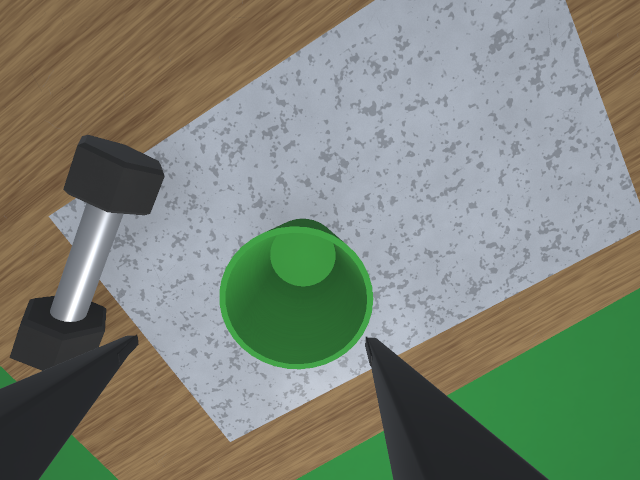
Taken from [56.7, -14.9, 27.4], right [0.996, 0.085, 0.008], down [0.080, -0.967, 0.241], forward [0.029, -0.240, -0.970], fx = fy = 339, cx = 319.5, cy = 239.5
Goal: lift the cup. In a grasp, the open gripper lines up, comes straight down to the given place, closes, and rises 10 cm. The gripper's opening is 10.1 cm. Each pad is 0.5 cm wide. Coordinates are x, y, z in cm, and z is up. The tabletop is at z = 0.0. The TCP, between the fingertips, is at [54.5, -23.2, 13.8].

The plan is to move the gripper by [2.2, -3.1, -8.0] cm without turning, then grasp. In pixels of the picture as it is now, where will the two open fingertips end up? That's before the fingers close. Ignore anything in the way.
[230, 322] and [375, 323]

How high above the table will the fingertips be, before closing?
5.8 cm

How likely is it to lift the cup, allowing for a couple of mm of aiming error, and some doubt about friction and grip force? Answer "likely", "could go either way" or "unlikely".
could go either way

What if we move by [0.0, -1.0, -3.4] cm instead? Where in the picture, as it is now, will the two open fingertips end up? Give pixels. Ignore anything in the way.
[171, 323] and [354, 324]

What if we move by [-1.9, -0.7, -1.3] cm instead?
[112, 335] and [321, 337]
